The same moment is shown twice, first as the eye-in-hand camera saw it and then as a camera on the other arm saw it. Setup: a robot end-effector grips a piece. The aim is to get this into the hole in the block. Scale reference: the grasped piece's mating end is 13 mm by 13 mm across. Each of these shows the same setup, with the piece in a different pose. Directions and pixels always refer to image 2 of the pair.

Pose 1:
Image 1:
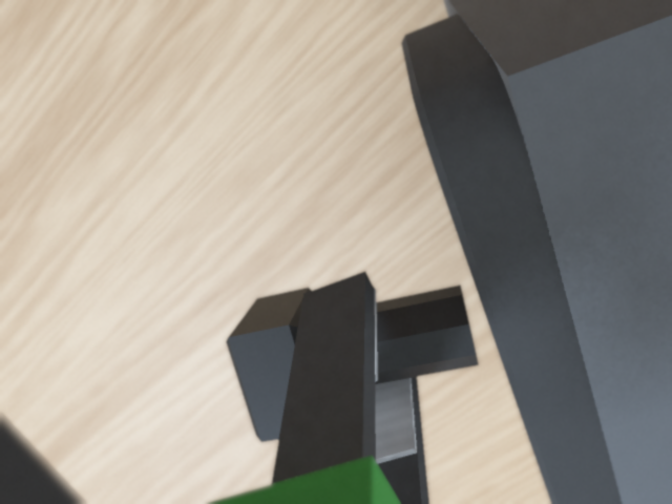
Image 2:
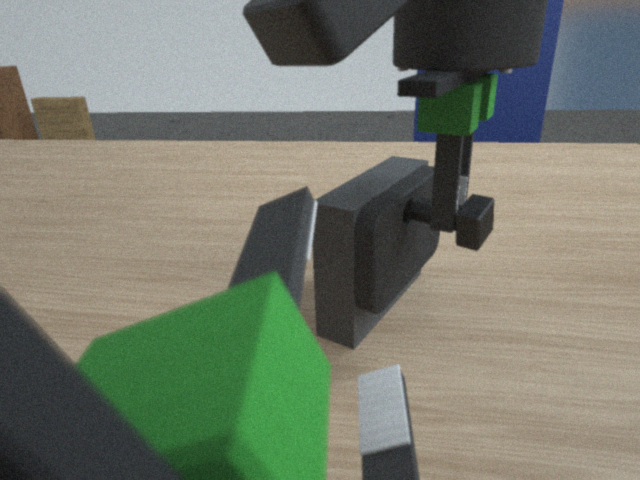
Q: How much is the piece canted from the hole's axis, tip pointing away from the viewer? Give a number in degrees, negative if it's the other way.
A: 5.5
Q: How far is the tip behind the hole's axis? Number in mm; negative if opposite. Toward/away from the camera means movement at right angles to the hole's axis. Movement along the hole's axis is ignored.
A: 0.1
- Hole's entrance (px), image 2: [408, 213]
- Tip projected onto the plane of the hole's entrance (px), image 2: [410, 207]

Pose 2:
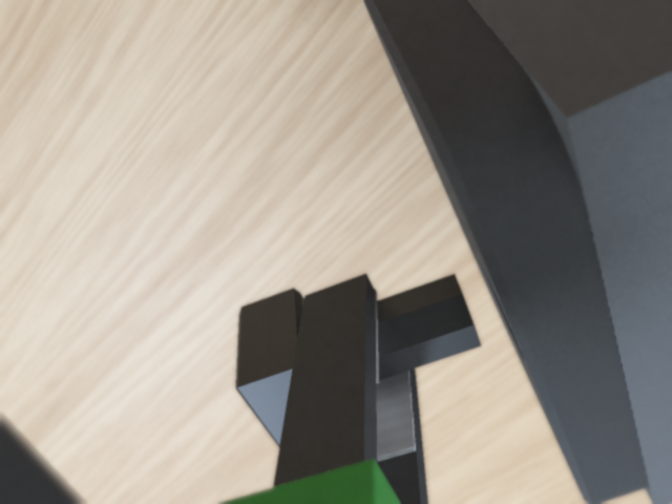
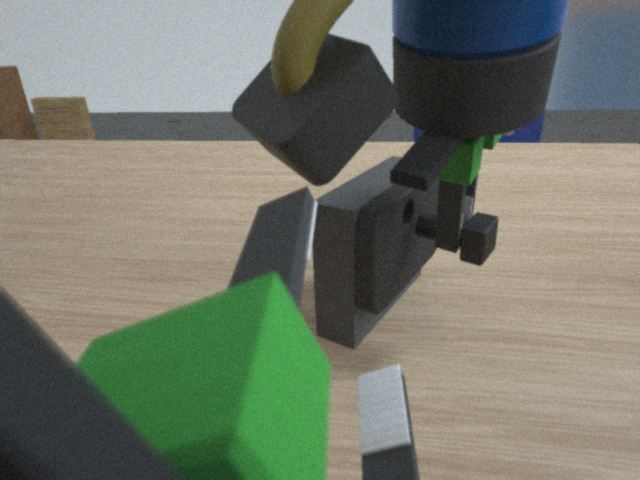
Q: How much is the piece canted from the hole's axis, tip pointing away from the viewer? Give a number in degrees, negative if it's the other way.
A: 4.1
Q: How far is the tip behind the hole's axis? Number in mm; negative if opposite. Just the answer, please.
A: 8.8
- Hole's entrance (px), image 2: [408, 213]
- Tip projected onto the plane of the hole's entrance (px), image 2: [412, 222]

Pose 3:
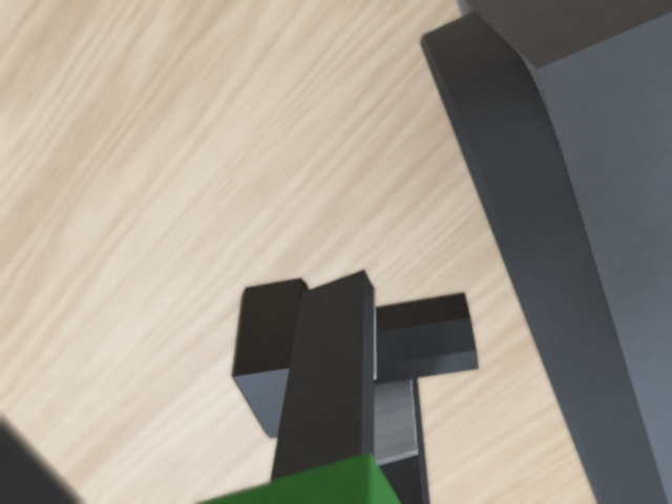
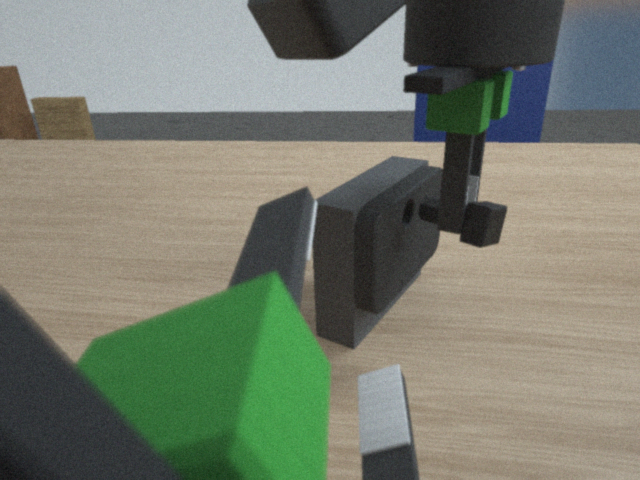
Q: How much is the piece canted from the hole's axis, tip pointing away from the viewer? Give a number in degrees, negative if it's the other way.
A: 11.2
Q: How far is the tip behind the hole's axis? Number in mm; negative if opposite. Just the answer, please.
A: -1.4
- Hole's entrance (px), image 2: [408, 213]
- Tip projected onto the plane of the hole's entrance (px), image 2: [409, 204]

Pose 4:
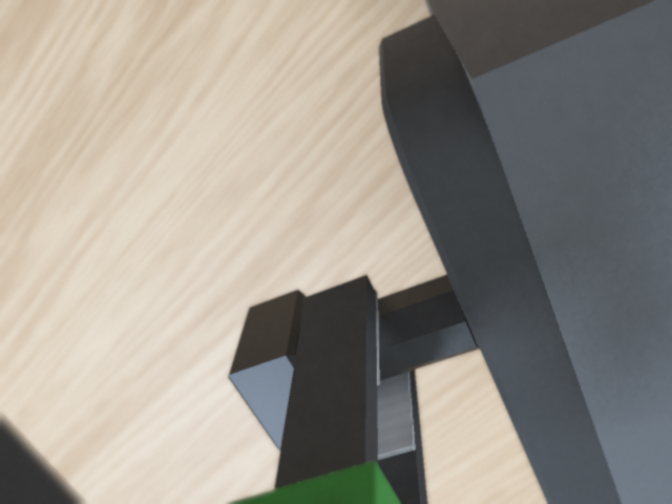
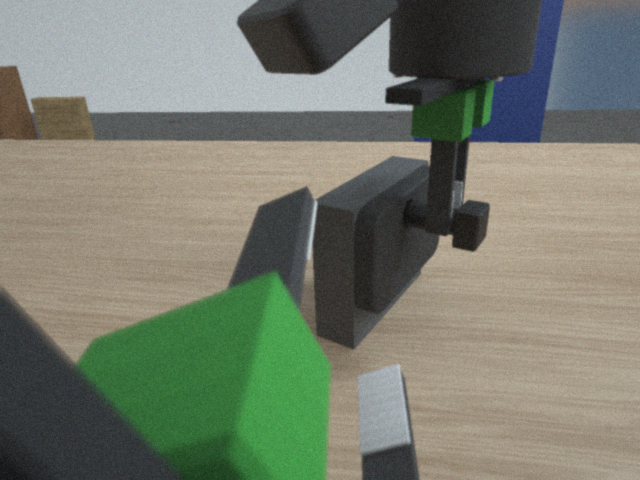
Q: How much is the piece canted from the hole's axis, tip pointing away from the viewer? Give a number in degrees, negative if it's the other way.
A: 0.0
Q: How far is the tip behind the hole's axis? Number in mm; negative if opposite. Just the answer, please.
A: 0.0
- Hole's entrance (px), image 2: [408, 213]
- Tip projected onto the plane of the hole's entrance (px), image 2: [408, 213]

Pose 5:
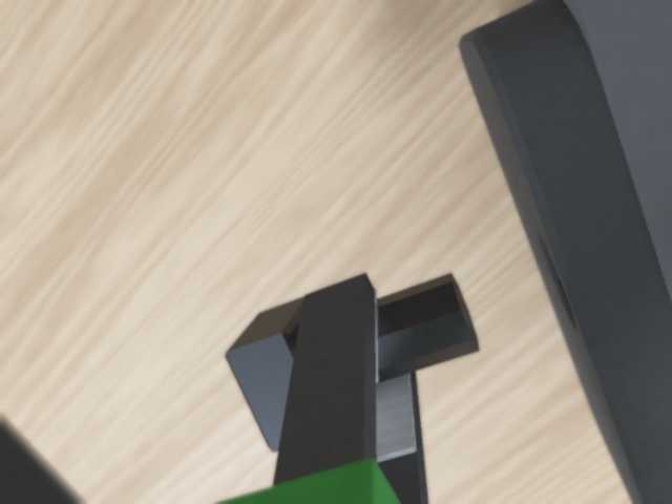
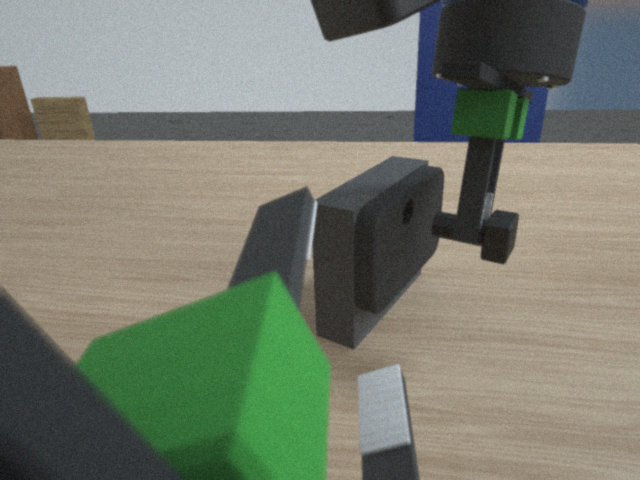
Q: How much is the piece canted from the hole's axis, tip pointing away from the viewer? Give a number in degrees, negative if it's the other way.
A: 0.0
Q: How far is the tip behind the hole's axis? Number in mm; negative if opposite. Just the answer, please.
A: 3.0
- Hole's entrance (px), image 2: [408, 213]
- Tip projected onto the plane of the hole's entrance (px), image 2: [409, 218]

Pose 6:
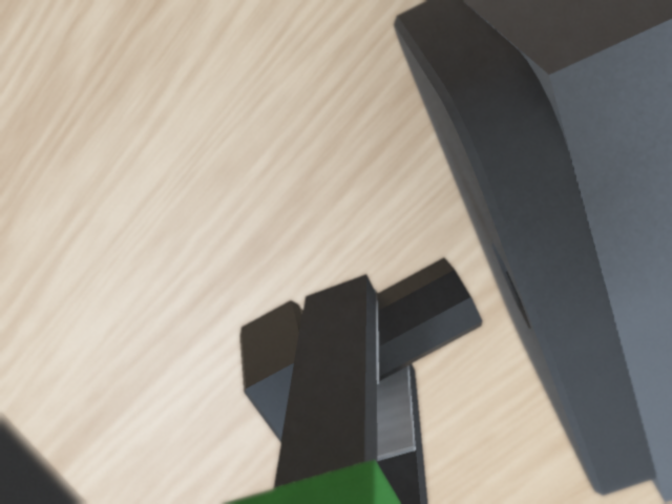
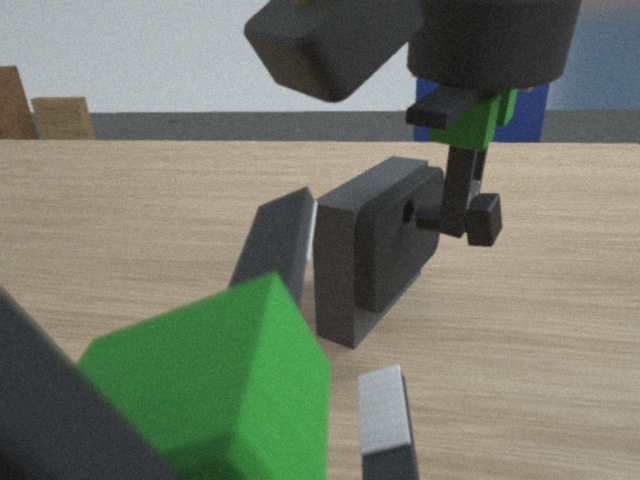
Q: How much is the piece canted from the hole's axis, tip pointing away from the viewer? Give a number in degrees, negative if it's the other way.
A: 4.3
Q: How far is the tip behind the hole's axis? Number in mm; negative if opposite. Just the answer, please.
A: -2.3
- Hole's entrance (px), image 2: [408, 213]
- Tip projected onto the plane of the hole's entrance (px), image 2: [406, 215]
